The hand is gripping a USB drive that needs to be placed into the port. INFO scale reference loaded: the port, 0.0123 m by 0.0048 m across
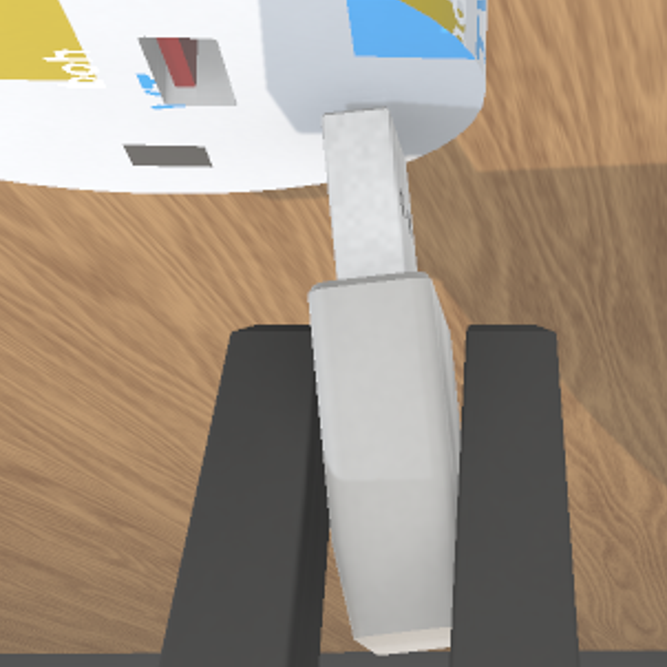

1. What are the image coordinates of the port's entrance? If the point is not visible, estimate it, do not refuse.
(189, 73)
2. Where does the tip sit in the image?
(364, 136)
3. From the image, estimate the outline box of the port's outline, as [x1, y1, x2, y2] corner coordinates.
[136, 36, 237, 106]
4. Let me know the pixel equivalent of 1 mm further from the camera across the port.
5.5
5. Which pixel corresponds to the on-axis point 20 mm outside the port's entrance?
(177, 382)
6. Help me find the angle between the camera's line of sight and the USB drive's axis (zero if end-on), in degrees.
72°
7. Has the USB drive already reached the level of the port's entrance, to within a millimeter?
yes
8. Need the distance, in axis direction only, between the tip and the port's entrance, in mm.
0 mm
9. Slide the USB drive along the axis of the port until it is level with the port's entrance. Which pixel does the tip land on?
(364, 130)
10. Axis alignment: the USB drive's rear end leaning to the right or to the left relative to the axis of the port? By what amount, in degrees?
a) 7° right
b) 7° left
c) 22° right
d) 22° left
a
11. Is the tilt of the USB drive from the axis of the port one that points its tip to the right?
no
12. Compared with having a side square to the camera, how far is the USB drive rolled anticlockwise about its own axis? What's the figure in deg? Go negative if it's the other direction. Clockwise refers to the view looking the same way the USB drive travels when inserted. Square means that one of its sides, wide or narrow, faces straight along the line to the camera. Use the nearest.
+5
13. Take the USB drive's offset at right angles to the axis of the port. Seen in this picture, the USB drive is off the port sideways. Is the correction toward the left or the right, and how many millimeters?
Toward the left, 11 mm
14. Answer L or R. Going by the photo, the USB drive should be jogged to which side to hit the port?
L
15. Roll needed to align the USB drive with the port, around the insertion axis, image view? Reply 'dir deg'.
cw 4
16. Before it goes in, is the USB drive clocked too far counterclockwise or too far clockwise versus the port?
counterclockwise
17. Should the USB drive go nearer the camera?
Yes
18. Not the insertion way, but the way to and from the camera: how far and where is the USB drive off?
9 mm too far from the camera
